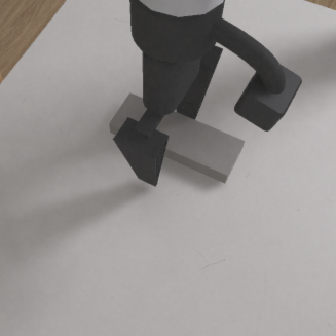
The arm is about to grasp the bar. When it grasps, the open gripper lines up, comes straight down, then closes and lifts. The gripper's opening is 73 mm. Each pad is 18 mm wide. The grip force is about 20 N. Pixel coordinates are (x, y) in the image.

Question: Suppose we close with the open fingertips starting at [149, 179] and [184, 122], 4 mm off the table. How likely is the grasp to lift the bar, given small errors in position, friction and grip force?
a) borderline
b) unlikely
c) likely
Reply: a
